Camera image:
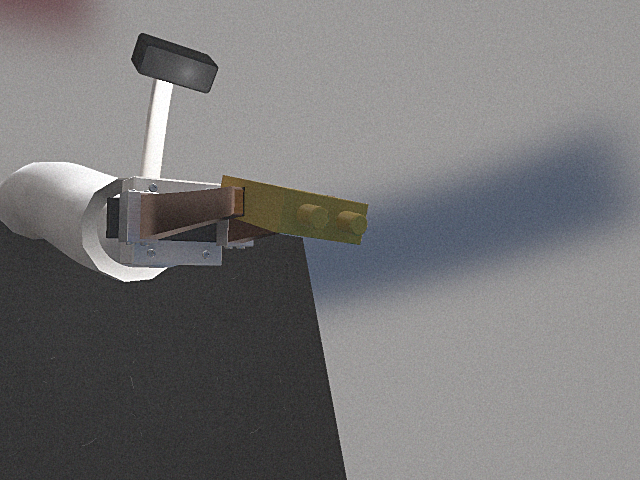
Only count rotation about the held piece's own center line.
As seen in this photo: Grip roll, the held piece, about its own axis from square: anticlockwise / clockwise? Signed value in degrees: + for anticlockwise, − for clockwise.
-5

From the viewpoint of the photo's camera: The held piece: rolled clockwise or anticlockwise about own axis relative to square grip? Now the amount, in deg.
5 degrees clockwise

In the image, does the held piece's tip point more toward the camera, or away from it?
Toward

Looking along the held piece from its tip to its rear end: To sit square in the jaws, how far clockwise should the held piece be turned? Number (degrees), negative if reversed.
-5

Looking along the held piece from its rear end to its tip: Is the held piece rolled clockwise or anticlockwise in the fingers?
Anticlockwise
